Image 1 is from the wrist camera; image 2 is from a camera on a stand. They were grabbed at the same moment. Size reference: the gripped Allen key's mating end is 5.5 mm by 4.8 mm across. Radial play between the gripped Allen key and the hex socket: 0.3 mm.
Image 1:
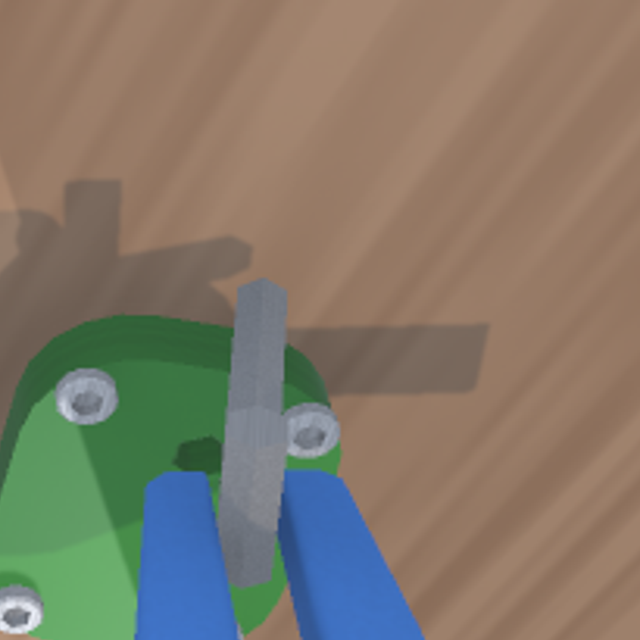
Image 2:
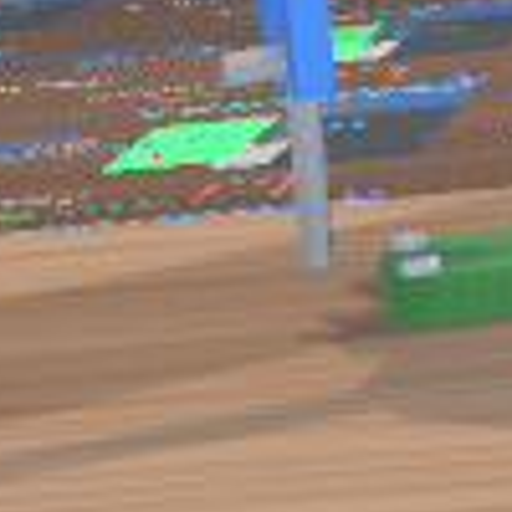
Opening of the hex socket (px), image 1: [202, 460]
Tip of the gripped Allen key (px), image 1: [261, 298]
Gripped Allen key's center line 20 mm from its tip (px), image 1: [252, 425]
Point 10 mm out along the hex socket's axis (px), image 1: [214, 525]
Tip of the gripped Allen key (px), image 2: [318, 265]
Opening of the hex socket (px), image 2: [455, 250]
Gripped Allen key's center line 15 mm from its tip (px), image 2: [310, 178]
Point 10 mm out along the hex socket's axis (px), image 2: [448, 190]
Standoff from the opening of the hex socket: 1 mm
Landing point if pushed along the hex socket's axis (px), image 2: [318, 269]
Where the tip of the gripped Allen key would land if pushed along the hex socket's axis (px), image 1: [260, 294]
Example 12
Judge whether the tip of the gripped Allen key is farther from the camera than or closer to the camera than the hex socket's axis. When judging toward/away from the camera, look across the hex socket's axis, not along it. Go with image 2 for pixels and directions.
Closer
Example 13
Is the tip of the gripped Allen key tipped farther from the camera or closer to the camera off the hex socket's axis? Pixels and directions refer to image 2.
Farther
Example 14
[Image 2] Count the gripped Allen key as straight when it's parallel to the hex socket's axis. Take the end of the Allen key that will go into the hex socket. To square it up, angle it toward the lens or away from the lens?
Toward the lens
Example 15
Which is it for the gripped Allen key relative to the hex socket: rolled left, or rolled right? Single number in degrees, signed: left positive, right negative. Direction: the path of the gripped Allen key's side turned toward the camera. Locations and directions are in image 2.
-12.8
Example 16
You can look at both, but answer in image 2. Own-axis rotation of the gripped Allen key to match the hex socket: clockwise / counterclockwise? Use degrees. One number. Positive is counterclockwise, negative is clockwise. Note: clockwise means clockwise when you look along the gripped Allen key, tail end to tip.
-12.8
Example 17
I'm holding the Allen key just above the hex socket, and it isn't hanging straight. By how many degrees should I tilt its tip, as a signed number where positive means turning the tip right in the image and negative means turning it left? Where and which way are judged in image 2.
1.6°
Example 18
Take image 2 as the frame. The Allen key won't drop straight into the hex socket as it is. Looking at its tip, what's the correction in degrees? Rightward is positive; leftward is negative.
+1.6°
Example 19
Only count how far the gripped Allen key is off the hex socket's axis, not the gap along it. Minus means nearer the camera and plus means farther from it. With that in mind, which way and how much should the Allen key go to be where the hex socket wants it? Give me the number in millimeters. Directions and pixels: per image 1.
+20 mm
